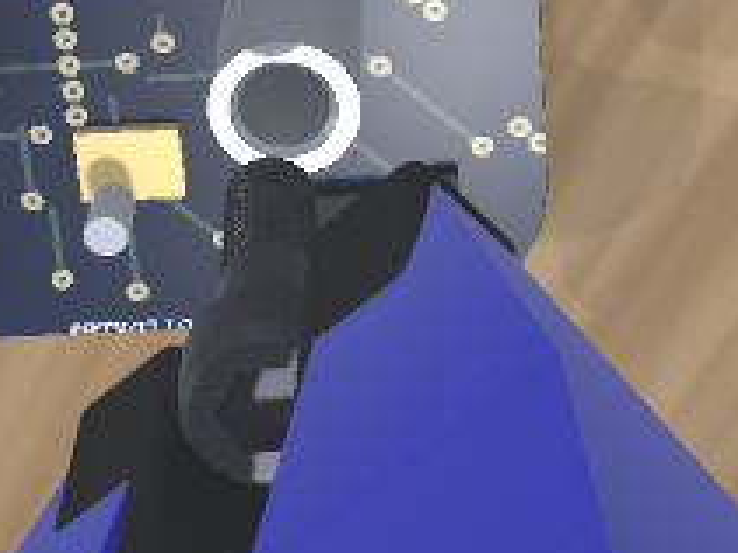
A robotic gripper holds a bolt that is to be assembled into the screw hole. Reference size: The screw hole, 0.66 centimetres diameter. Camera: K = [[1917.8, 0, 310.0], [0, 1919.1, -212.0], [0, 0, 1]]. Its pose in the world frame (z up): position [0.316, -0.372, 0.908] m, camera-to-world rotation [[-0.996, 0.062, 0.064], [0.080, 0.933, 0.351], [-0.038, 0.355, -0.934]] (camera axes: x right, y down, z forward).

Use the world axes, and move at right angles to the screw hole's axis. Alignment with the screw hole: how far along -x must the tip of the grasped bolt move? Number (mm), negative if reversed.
0.2
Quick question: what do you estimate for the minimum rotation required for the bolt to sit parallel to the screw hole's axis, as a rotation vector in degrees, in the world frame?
[-7, 3, 0]
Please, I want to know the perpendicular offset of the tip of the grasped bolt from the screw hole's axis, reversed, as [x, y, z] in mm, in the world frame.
[-0.2, 0.6, 0.0]
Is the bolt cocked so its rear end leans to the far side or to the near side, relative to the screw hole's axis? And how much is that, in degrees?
Near side, 8°
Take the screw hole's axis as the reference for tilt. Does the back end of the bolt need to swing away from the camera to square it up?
Yes
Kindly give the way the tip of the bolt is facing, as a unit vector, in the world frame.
[0.06, 0.12, -0.99]
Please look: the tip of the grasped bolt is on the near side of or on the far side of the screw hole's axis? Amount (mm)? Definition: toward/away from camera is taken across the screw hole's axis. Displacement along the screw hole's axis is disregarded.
Near side, 0.5 mm
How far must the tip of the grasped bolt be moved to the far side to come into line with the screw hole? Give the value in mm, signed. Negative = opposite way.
0.5
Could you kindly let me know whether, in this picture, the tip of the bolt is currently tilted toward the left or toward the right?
The tip is tilted toward the left.
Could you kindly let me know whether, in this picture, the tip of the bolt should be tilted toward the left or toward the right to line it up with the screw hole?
The tip should be tilted toward the right.
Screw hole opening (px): (283, 109)
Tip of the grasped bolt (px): (271, 196)
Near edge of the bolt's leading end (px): (275, 154)
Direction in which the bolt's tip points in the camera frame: [-0.01, -0.23, 0.97]
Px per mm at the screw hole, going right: 14.3
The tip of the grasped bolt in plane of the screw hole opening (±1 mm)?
No
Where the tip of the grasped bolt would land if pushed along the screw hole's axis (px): (280, 102)
